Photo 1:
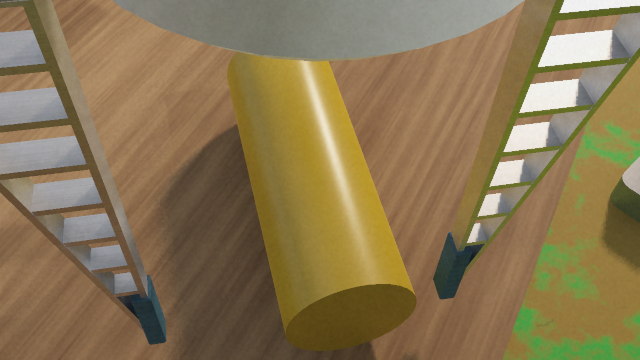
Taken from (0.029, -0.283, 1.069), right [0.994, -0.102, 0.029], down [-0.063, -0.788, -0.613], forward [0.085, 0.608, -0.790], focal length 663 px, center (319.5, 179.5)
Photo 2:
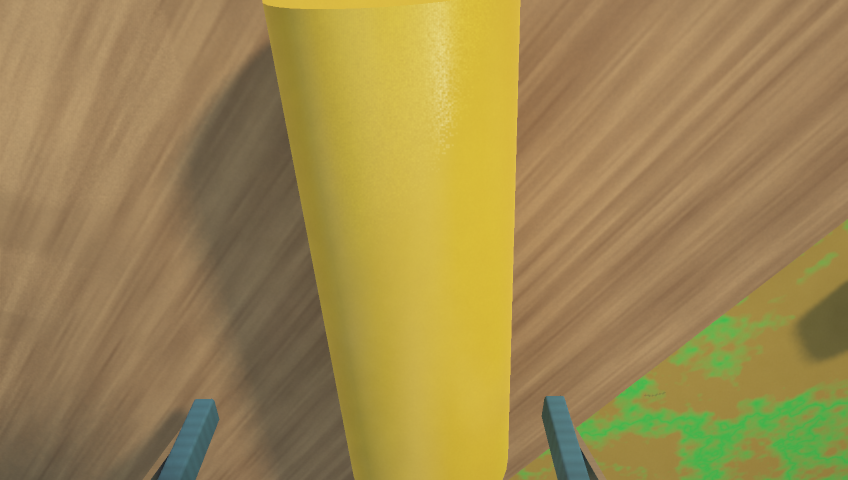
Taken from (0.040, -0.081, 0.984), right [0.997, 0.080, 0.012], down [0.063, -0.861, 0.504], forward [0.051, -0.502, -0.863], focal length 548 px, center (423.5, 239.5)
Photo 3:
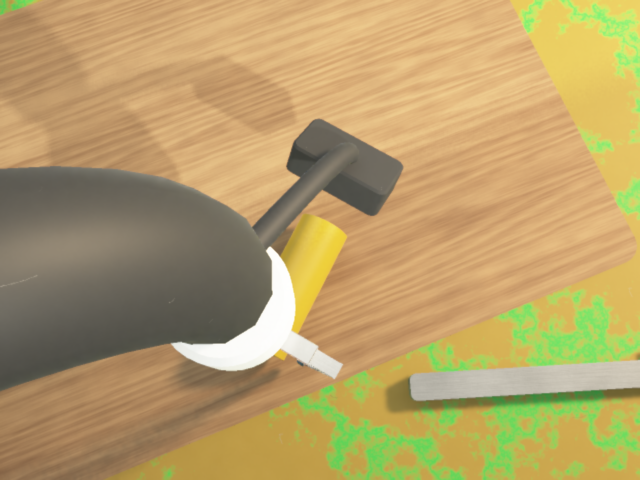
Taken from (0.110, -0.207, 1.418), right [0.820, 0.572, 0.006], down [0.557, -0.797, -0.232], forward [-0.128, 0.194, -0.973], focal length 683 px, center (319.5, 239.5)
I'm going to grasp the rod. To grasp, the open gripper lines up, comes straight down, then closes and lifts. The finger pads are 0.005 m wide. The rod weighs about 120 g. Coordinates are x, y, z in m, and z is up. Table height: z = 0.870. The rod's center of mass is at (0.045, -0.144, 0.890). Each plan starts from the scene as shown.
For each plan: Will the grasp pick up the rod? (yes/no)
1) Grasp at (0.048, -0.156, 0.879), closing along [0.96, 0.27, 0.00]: yes
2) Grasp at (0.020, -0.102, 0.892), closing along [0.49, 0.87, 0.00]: no
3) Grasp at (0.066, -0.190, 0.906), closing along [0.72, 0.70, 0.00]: no
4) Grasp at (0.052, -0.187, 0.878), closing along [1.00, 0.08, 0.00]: yes
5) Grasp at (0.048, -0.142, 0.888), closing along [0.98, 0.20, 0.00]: yes
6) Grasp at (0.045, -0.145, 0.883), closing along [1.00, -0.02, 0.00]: yes
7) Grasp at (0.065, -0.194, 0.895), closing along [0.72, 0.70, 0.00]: no
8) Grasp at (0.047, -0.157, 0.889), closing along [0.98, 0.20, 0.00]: yes
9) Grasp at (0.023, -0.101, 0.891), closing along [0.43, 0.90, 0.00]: no
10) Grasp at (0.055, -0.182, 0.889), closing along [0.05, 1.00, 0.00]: no
